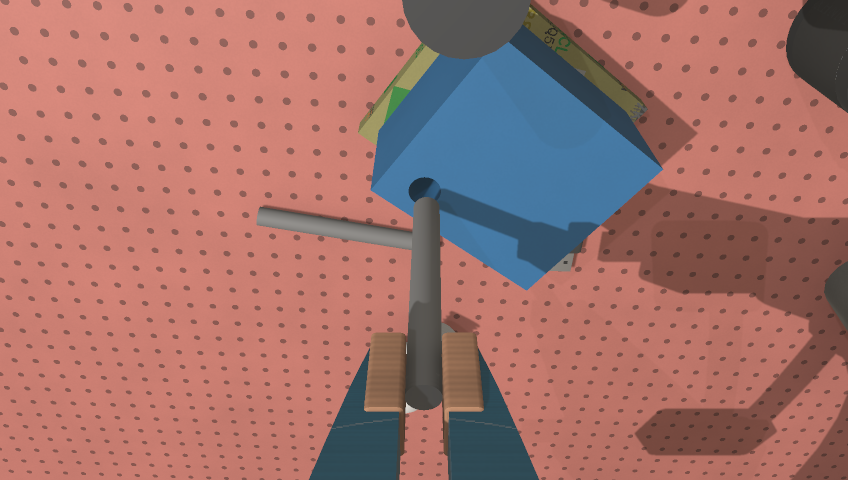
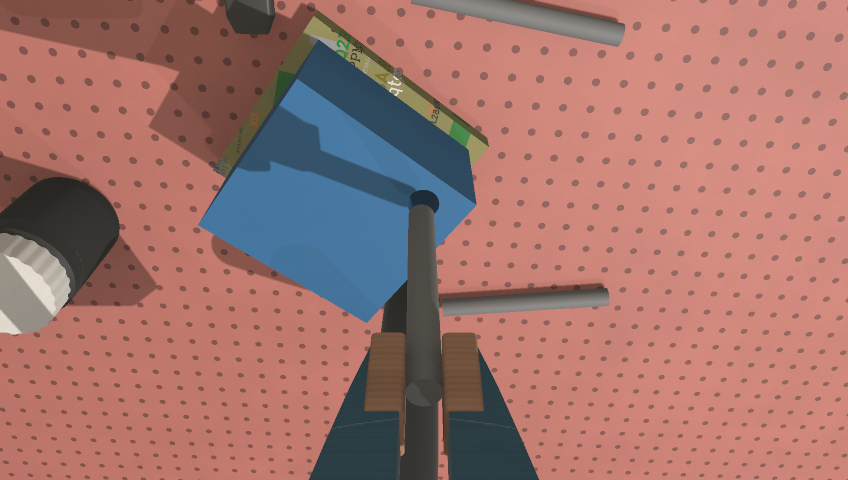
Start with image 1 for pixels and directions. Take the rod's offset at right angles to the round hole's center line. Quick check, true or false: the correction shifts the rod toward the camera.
True
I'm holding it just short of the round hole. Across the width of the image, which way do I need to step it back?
To the left.
